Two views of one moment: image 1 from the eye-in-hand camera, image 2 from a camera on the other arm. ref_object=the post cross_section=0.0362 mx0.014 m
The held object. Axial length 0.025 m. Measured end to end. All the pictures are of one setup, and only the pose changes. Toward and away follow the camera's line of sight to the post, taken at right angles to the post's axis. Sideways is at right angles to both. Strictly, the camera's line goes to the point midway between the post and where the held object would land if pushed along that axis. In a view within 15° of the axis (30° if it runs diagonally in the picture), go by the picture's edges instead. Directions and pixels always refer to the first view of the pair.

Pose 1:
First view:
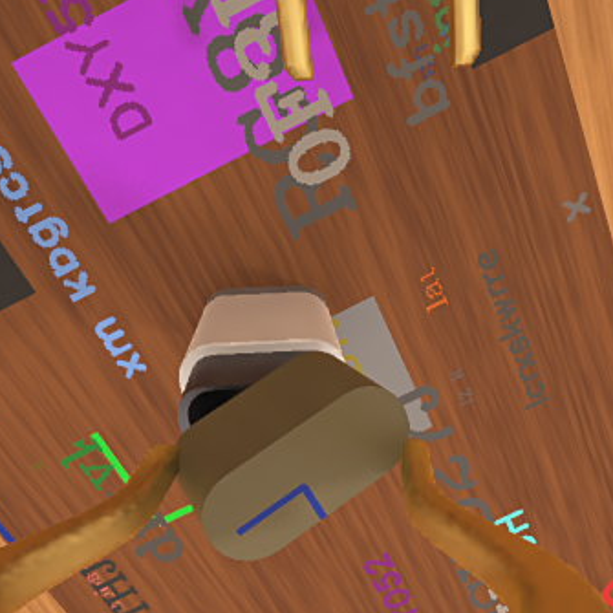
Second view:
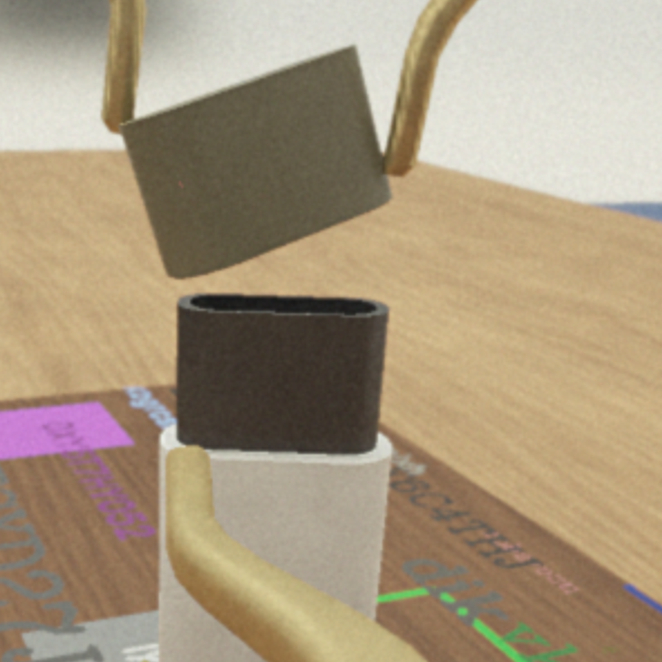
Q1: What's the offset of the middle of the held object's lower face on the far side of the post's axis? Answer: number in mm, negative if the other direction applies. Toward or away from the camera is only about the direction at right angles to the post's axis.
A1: -2
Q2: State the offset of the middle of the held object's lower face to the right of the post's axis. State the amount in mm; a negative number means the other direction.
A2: 1
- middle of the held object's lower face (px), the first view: (266, 426)
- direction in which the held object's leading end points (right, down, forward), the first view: [-0.44, -0.39, 0.81]

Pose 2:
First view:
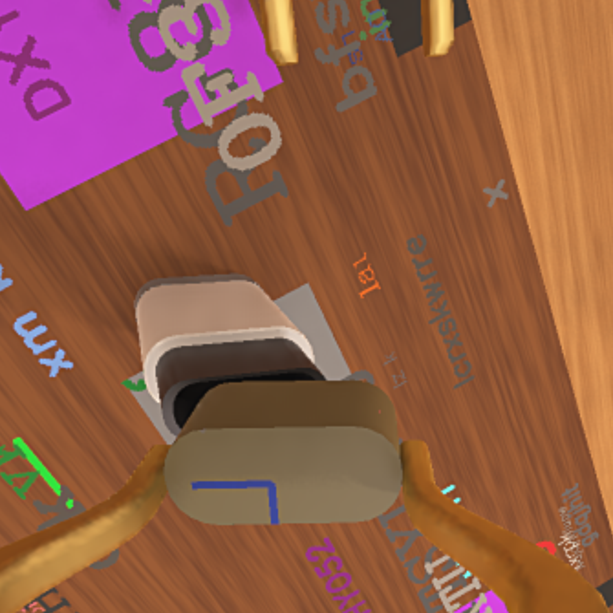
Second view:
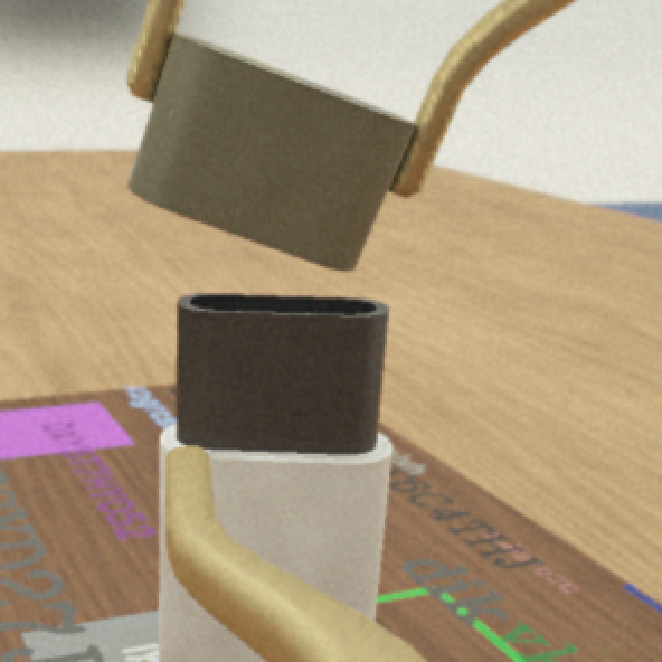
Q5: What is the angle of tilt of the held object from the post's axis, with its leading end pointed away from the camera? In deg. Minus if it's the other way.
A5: 8
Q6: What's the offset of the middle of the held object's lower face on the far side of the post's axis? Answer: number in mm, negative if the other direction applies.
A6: 3
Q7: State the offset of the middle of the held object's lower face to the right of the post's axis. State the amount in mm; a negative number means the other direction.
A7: 7
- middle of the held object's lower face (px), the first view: (296, 423)
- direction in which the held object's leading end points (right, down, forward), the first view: [-0.02, -0.43, 0.90]

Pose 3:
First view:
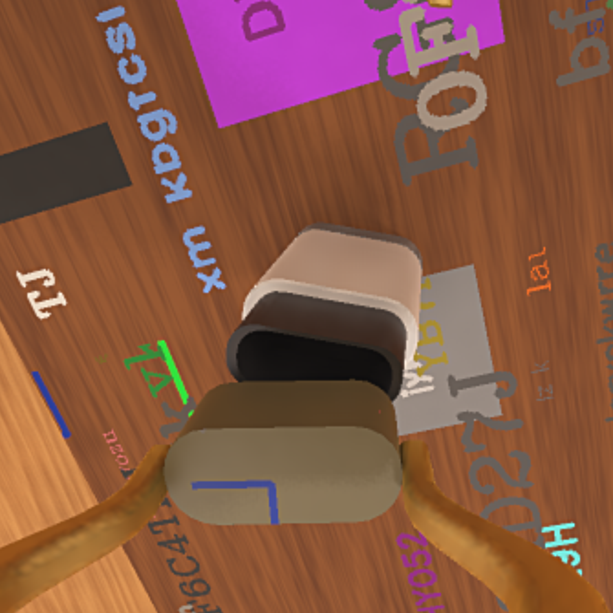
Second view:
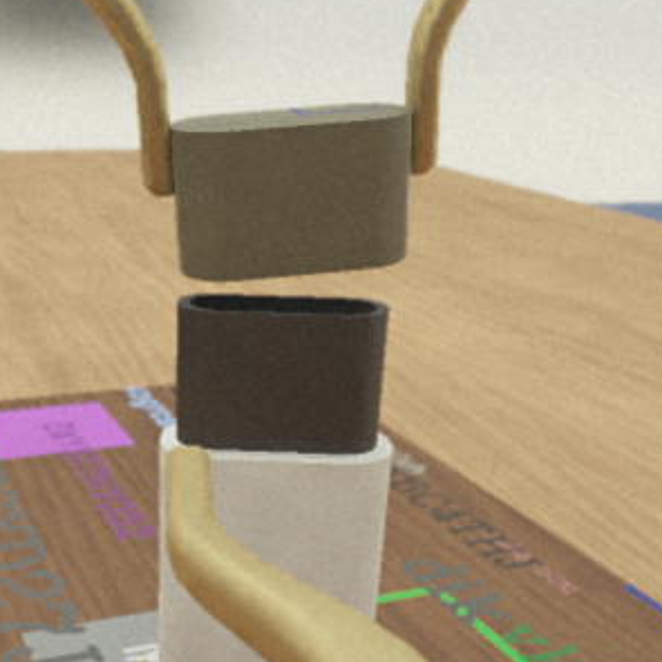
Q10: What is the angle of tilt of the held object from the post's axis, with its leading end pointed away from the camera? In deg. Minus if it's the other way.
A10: 6
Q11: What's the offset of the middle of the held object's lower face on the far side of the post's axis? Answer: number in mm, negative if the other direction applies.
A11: 10
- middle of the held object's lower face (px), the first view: (296, 423)
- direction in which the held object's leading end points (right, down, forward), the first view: [-0.02, -0.43, 0.90]

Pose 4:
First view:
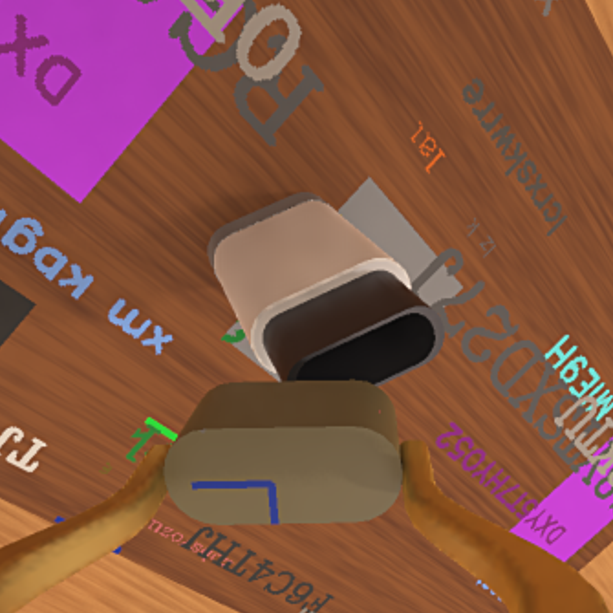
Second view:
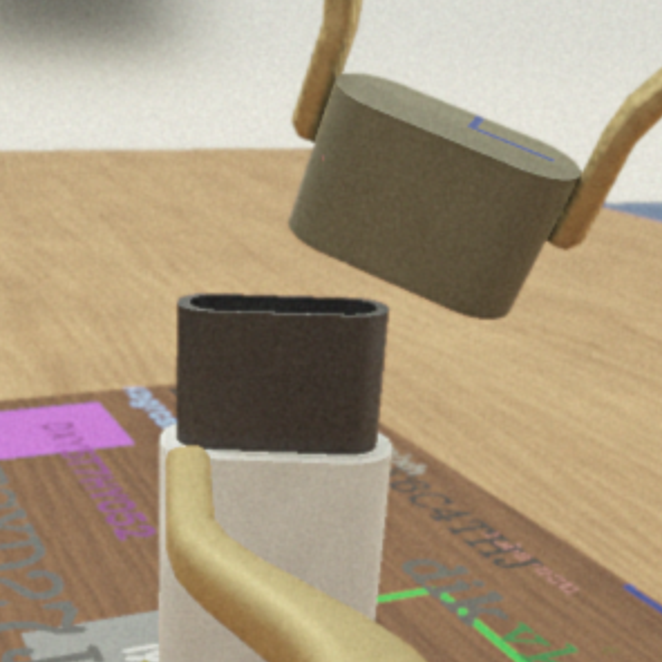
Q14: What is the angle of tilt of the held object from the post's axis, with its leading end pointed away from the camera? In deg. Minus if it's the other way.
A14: 17
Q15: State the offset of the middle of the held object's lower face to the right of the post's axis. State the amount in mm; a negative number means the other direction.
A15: -19
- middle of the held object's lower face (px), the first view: (296, 423)
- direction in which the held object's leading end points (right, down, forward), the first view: [-0.02, -0.43, 0.90]

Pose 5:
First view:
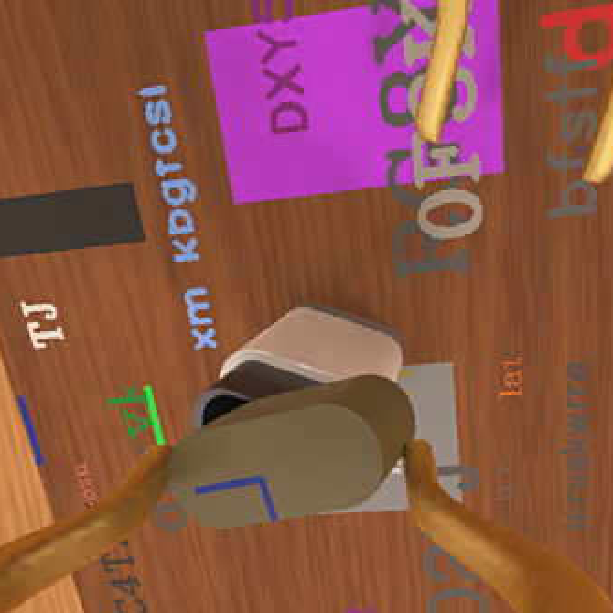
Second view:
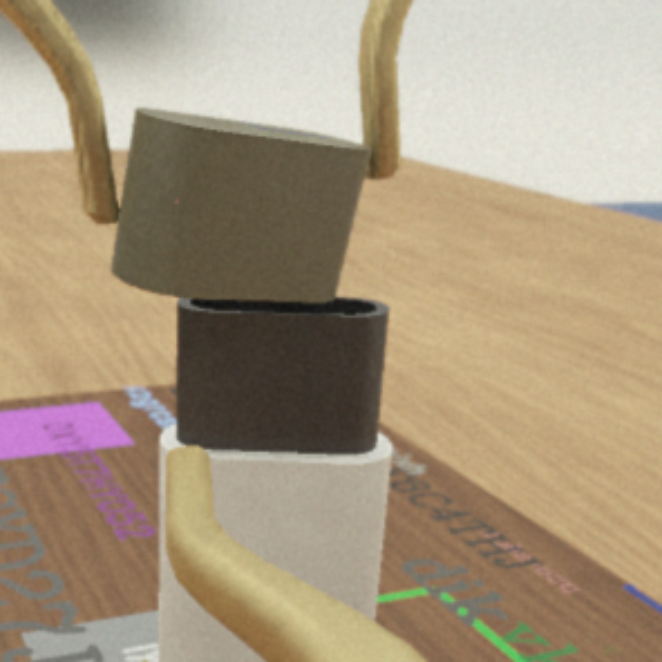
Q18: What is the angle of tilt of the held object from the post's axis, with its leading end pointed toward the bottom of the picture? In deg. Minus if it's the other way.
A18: 3
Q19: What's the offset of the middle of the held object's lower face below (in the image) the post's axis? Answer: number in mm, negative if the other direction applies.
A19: -4
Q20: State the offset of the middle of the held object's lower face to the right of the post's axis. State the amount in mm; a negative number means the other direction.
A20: 11
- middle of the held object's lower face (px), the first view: (320, 430)
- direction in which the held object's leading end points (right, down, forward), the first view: [0.27, -0.32, 0.91]

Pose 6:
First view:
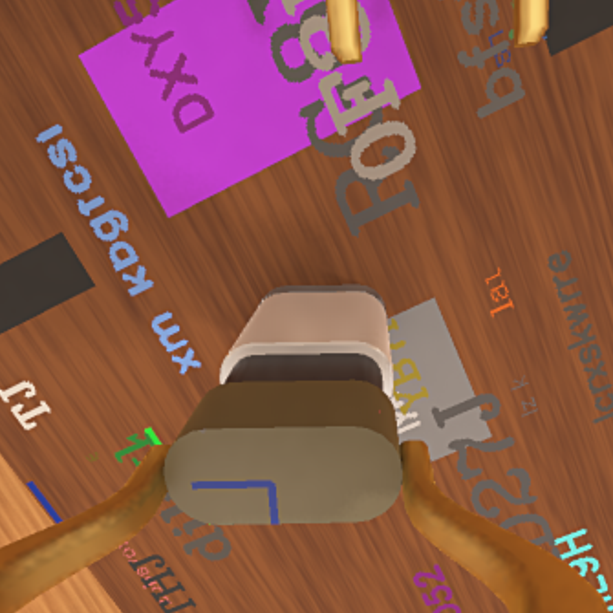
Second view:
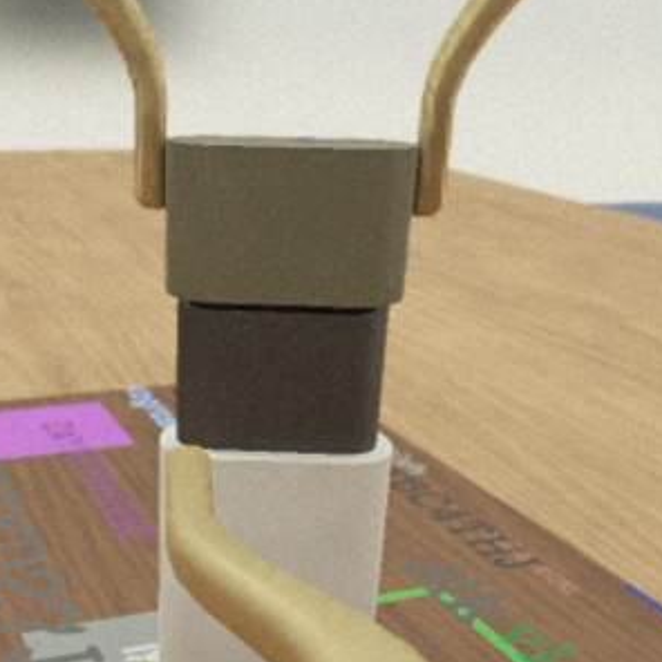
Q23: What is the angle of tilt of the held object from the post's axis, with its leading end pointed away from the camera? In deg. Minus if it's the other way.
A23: 0
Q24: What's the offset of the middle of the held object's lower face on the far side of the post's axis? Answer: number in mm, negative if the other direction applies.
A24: 0
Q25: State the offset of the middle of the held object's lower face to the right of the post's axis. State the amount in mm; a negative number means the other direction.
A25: 0
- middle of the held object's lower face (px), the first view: (296, 423)
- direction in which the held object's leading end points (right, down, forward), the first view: [-0.02, -0.43, 0.90]
